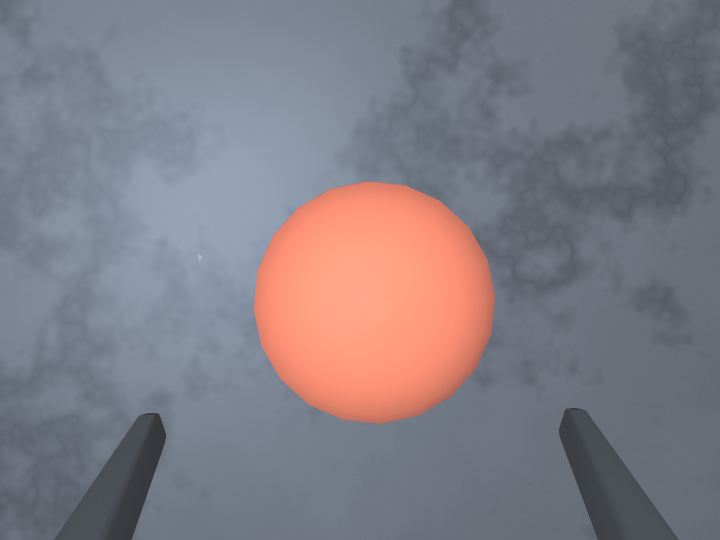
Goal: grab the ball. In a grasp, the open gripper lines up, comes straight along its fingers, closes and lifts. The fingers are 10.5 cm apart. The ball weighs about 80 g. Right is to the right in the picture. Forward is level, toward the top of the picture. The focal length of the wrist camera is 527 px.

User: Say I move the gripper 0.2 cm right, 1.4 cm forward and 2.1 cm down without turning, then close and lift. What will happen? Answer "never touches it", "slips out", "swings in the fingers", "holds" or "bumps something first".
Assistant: slips out
